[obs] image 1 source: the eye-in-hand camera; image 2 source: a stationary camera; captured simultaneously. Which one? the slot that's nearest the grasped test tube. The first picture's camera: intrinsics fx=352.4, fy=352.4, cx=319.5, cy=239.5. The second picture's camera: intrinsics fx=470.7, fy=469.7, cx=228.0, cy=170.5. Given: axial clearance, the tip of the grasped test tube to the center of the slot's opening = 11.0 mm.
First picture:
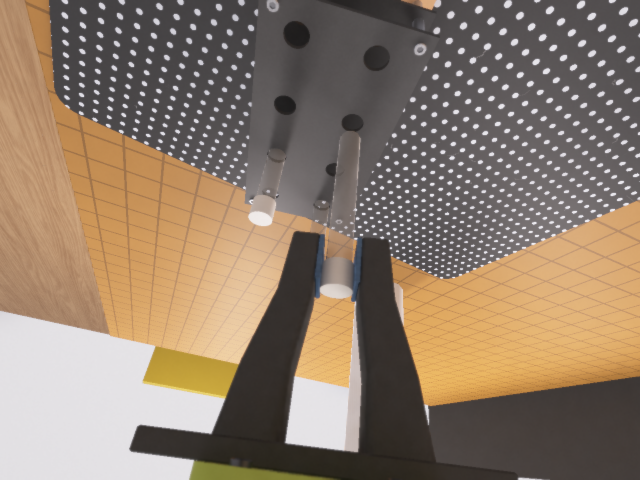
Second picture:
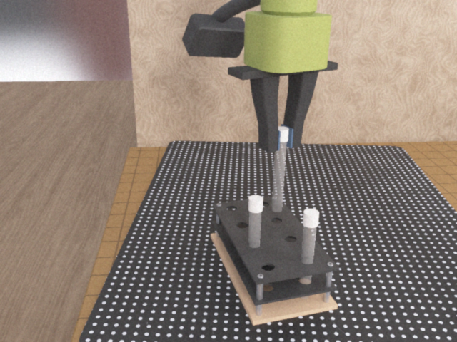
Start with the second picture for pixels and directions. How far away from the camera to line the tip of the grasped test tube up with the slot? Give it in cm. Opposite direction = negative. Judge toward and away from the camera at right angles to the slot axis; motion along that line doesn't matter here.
0.02
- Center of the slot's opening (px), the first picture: (352, 123)
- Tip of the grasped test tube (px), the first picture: (350, 138)
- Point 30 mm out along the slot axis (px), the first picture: (348, 167)
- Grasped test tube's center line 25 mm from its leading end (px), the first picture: (346, 177)
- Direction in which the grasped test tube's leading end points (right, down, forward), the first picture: [0.11, -0.83, 0.55]
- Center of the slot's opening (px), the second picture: (276, 220)
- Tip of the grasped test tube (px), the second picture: (276, 210)
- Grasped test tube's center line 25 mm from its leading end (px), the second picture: (278, 185)
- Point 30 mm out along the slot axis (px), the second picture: (278, 191)
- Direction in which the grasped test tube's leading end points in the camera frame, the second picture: [-0.01, 0.92, 0.40]
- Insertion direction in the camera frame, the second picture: [-0.01, 0.92, 0.40]
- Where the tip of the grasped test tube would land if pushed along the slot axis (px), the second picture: (276, 220)
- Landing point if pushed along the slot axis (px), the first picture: (351, 123)
